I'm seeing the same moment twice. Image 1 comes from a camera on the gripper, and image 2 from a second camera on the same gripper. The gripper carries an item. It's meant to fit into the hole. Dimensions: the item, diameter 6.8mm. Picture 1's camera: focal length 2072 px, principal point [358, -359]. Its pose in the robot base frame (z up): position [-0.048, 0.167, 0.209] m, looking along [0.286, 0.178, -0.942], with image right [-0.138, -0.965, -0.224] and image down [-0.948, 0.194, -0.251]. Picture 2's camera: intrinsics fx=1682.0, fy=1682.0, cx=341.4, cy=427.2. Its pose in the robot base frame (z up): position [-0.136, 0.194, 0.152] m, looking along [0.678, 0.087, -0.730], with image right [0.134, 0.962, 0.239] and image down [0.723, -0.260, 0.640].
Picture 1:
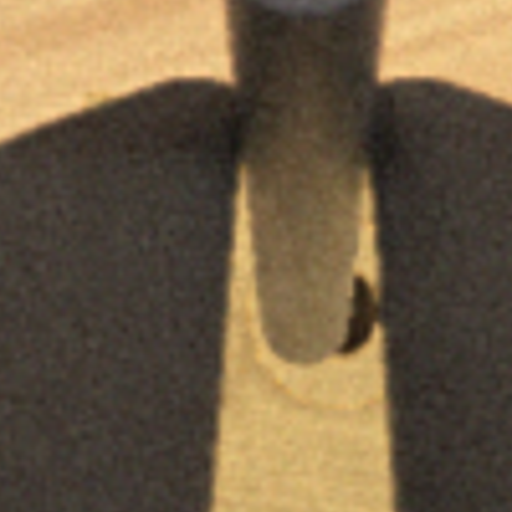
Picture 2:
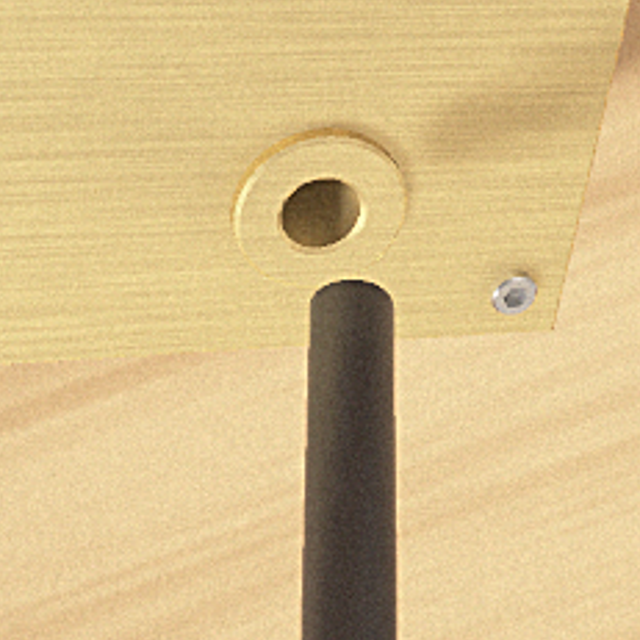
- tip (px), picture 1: [304, 319]
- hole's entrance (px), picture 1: [335, 312]
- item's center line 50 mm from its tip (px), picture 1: [304, 172]
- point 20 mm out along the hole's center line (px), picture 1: [272, 326]
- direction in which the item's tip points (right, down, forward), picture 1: [-0.02, 0.45, 0.89]
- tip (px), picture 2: [351, 307]
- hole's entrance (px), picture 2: [322, 216]
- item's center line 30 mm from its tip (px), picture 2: [349, 633]
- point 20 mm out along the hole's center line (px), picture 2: [381, 358]
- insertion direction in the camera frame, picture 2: [-0.24, -0.64, 0.73]
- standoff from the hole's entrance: 13 mm
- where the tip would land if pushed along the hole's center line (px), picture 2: [315, 219]
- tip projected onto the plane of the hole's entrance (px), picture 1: [343, 310]

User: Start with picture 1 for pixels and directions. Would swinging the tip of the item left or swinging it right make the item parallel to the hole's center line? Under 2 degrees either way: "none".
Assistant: right

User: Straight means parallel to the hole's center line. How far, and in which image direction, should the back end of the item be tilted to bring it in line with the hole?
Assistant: 14° to the left

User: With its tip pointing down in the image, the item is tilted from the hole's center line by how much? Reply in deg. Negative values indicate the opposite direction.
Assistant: +12

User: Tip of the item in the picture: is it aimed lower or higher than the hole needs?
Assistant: lower
